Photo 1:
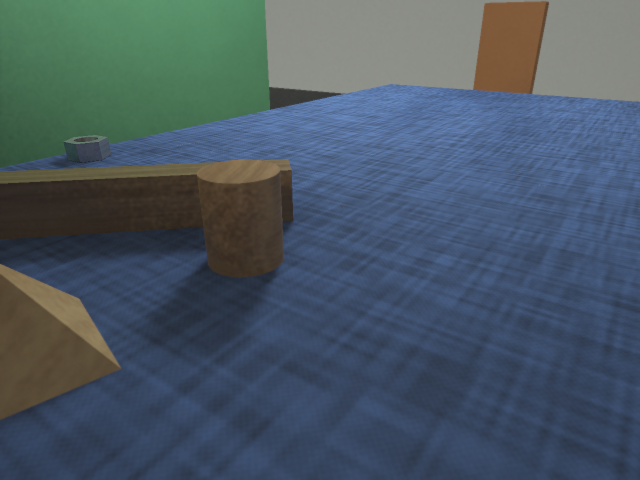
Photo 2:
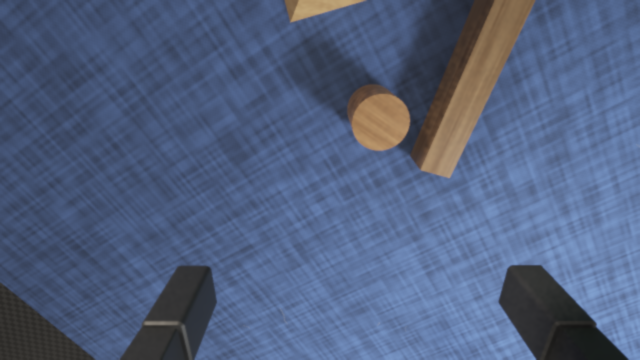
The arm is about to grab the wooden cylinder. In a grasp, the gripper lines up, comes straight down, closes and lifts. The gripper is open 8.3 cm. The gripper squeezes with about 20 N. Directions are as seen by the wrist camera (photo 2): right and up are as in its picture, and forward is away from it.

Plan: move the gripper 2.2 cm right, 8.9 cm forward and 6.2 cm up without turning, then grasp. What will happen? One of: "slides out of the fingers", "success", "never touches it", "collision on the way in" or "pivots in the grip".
success
